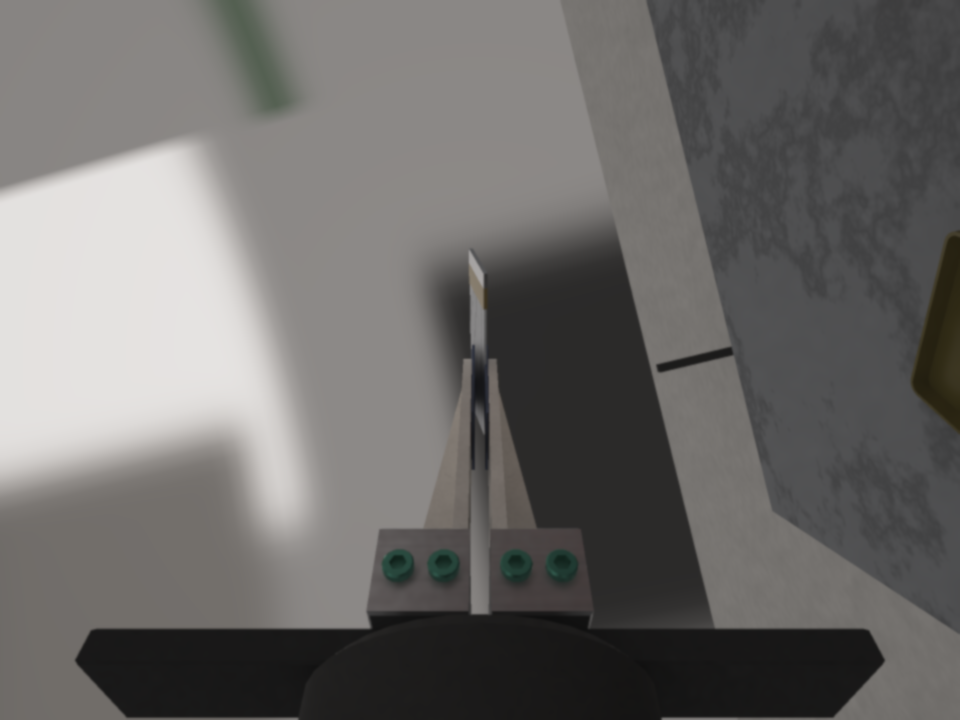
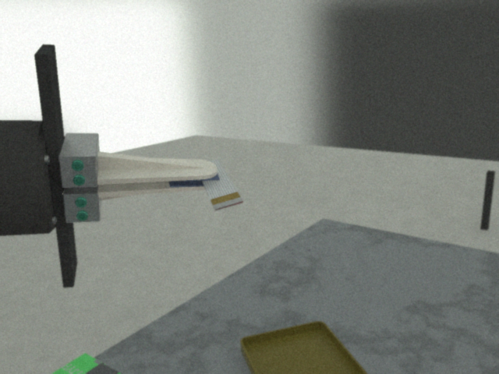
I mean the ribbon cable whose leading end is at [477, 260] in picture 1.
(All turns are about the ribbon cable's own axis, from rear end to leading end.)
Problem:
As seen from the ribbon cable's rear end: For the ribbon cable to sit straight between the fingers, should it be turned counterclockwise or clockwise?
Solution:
counterclockwise
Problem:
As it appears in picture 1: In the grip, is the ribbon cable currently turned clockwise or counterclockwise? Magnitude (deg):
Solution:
14.4° counterclockwise
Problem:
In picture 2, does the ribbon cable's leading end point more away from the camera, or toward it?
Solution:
toward
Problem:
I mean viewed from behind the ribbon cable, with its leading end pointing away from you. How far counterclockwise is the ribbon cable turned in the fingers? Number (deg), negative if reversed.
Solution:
-14.4
